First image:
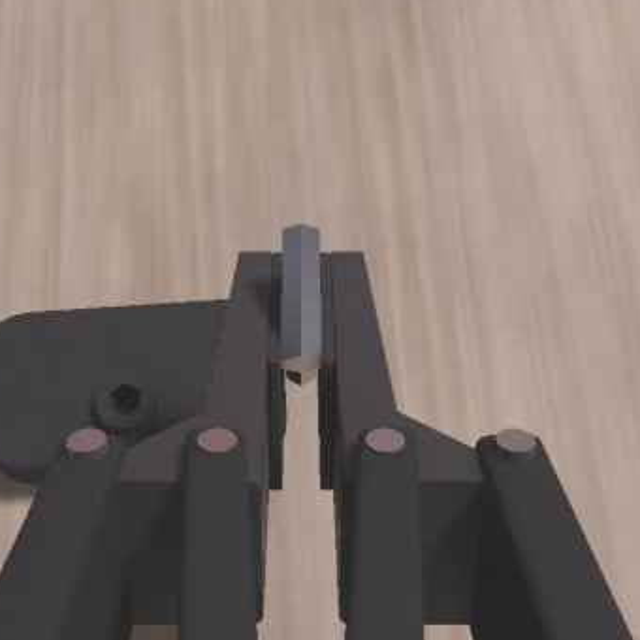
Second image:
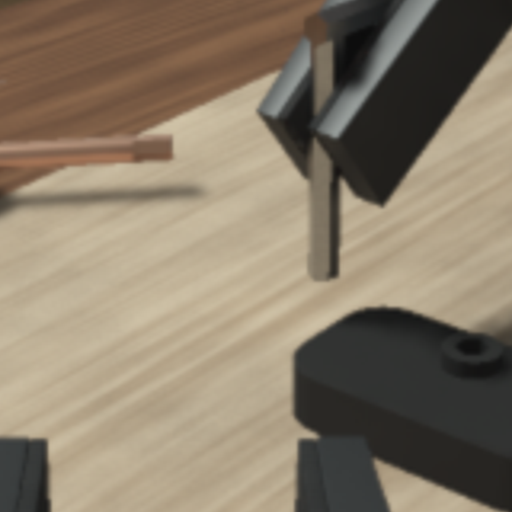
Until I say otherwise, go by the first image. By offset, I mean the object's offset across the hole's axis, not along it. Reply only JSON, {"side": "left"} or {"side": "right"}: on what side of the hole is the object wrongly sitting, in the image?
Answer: {"side": "right"}
